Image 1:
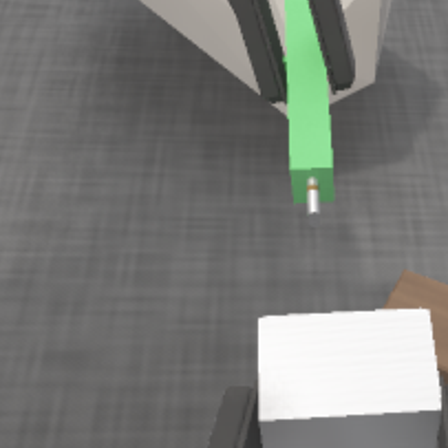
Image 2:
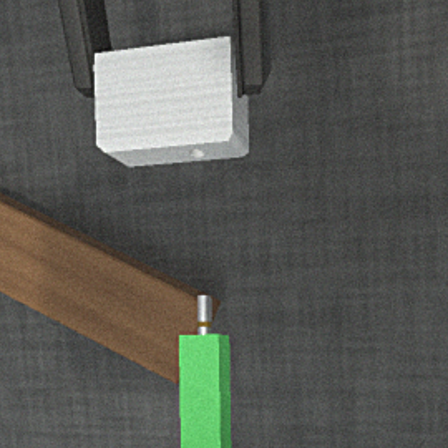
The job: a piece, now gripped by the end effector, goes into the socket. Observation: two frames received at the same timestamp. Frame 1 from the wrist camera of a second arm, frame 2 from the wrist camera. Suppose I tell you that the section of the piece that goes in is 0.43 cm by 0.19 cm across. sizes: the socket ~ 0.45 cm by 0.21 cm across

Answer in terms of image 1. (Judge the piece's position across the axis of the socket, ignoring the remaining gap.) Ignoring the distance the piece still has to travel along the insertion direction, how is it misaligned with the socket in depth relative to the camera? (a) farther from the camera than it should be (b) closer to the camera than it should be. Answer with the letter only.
a
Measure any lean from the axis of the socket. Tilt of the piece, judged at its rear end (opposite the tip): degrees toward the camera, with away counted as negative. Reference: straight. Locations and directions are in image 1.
2°
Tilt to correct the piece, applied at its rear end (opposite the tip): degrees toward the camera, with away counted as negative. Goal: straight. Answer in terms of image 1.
-2°
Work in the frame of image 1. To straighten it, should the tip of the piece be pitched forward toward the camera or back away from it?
The tip should be pitched forward toward the camera.
